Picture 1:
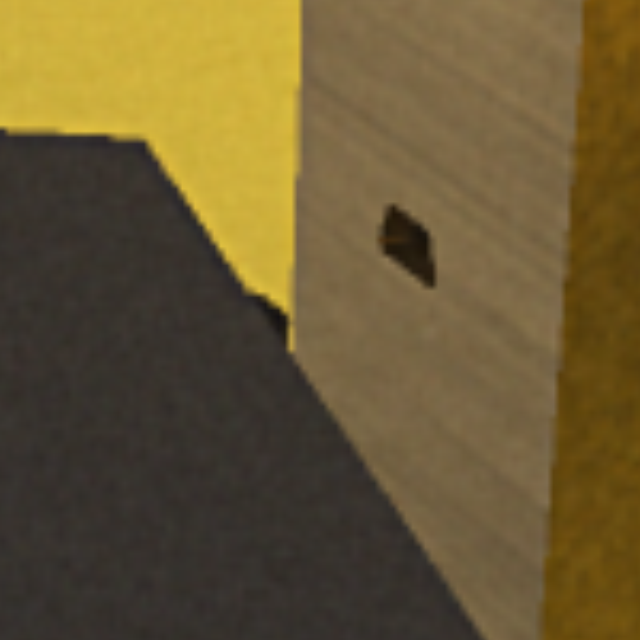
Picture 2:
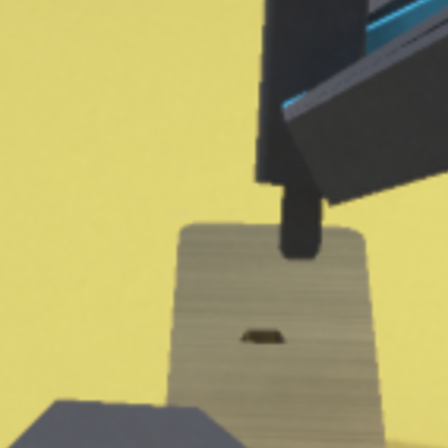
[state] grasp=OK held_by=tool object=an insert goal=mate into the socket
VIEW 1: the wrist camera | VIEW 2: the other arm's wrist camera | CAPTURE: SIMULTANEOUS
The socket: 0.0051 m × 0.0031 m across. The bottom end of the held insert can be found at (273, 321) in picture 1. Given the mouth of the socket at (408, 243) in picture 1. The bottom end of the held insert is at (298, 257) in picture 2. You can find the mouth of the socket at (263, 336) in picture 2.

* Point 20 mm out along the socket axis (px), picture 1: (56, 339)
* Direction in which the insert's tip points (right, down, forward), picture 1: [0.87, -0.02, 0.49]
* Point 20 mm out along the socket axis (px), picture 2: (271, 172)
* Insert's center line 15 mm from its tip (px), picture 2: (307, 122)
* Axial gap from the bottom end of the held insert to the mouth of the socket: 10.0 mm
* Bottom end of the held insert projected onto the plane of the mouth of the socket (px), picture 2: (293, 337)
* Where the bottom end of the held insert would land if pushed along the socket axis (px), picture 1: (447, 273)
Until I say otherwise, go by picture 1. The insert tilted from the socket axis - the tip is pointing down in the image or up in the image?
Down
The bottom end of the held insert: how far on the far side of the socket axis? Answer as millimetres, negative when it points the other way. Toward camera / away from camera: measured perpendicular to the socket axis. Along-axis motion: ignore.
-2.8
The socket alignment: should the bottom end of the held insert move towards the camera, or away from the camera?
Away
